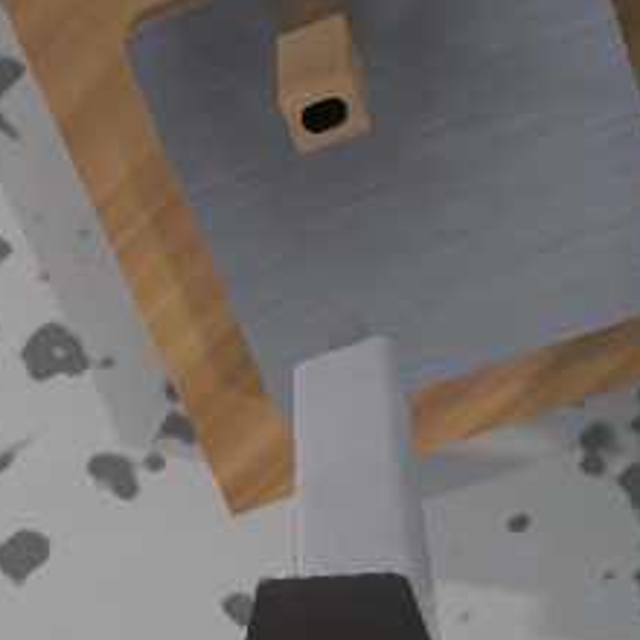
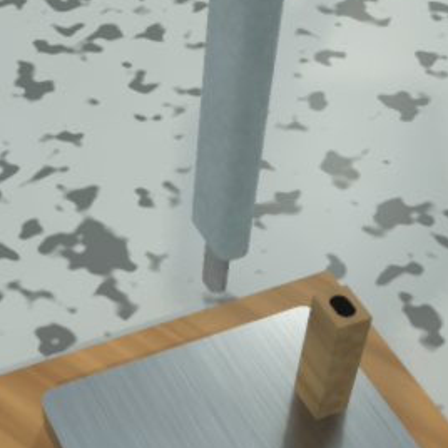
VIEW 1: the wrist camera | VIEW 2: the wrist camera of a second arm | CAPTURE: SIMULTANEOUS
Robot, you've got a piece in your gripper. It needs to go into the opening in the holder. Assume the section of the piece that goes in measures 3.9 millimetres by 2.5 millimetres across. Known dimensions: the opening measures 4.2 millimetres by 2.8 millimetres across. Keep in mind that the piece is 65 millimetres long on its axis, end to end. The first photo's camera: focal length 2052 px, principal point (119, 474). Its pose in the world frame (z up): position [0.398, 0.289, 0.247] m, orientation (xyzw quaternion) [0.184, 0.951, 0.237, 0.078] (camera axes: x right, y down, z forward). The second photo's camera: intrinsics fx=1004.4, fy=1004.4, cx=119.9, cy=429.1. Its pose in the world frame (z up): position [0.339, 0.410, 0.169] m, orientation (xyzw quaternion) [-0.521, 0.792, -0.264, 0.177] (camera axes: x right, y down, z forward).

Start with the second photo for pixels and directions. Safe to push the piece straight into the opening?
No. Shift the piece 17 mm right and 6 mm away from the camera. Then slide it straight in.
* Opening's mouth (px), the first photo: (324, 115)
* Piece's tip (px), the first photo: (344, 331)
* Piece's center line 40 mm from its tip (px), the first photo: (362, 556)
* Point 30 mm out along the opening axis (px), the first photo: (335, 245)
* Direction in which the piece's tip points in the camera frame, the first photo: [0.06, -0.47, 0.88]
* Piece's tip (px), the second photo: (214, 283)
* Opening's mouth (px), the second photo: (342, 306)
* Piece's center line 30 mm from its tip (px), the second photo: (237, 71)
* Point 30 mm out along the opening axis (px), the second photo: (389, 113)
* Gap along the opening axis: 7 mm
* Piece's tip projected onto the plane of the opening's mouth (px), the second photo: (210, 320)
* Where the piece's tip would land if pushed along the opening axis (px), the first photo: (342, 300)
